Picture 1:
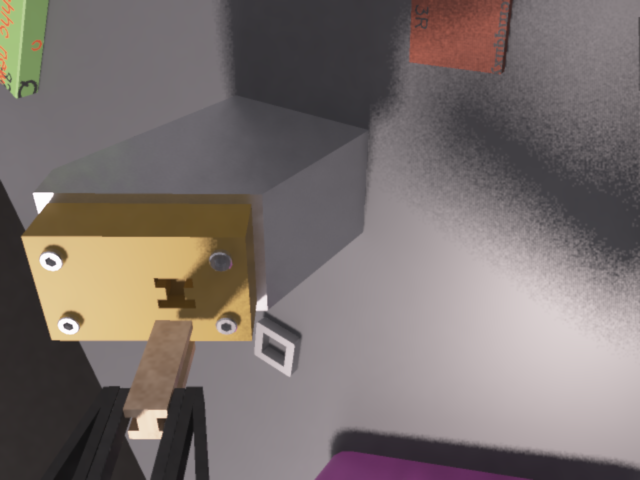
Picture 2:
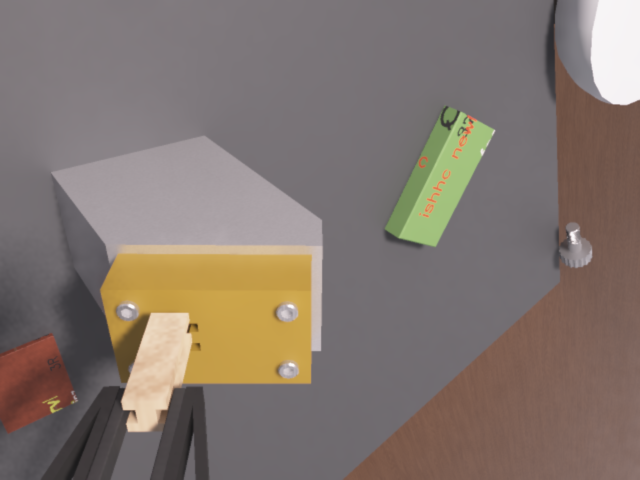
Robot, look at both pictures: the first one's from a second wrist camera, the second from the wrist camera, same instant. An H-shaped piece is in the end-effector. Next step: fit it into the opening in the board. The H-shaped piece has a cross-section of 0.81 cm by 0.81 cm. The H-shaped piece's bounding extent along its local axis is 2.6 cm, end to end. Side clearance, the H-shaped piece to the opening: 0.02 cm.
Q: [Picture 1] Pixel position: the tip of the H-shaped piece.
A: (175, 334)
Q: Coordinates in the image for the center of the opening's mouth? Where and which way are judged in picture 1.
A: (175, 293)
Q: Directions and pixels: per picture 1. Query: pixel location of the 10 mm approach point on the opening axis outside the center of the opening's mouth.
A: (165, 322)
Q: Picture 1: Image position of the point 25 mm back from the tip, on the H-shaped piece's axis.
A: (148, 422)
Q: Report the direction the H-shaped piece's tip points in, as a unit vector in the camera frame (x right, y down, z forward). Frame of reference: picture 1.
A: [0.01, -0.54, 0.84]
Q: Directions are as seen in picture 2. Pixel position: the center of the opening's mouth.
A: (181, 337)
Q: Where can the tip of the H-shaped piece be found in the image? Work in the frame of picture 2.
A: (172, 327)
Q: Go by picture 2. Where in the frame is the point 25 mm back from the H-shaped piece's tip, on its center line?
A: (147, 414)
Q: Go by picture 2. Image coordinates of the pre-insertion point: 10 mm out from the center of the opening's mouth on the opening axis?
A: (172, 367)
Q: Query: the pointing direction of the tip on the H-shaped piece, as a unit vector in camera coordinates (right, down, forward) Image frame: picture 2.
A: [-0.02, -0.53, 0.85]
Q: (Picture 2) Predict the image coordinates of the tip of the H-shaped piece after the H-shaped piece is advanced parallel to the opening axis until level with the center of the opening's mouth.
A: (176, 312)
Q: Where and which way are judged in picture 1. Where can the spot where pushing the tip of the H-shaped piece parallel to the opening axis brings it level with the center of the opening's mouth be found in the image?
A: (180, 319)
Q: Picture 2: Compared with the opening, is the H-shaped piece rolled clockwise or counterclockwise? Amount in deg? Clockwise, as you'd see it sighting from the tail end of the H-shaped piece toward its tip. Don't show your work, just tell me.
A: 0°
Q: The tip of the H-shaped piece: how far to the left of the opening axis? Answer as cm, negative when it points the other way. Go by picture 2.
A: 0.3
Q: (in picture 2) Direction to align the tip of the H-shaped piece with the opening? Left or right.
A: Right
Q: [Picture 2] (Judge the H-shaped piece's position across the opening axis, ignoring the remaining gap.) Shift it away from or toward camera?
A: Away
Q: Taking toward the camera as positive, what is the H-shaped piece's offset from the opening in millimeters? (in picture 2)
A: 7 mm
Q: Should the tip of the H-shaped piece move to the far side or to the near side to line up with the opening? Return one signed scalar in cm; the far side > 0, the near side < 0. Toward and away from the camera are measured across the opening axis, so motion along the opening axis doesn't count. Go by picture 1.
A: -0.7
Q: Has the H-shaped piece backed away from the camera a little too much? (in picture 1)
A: Yes
